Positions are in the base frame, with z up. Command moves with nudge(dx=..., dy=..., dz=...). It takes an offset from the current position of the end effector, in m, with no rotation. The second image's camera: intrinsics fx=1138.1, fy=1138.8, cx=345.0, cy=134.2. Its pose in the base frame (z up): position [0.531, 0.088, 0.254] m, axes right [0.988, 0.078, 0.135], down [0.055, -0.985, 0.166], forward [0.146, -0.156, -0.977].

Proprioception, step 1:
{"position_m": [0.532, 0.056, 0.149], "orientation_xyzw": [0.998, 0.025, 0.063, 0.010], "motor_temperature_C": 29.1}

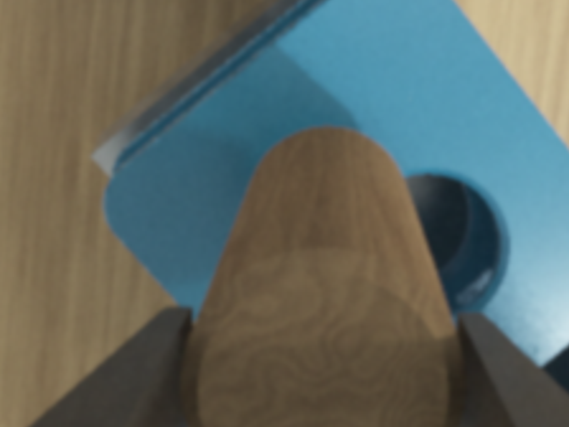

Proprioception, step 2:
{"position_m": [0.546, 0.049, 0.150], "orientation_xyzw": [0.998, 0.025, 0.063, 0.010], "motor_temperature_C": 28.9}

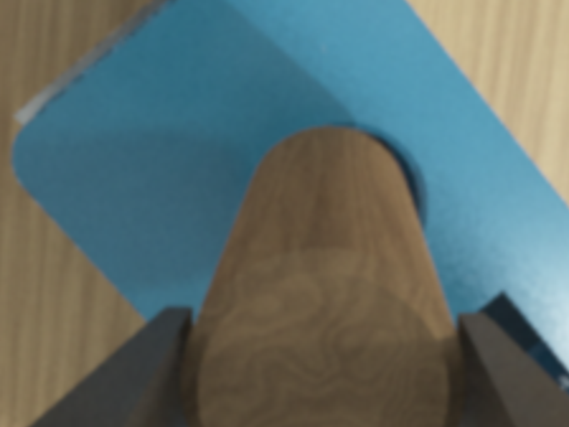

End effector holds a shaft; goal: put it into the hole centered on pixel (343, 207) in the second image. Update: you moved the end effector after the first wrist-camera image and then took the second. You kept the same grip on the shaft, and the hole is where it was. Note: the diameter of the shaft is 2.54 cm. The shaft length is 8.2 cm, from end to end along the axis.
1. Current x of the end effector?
0.546 m

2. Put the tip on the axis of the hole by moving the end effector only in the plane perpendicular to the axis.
nudge(dx=0.004, dy=-0.002, dz=0.000)

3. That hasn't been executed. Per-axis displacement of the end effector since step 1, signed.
[0.014, -0.007, 0.001]
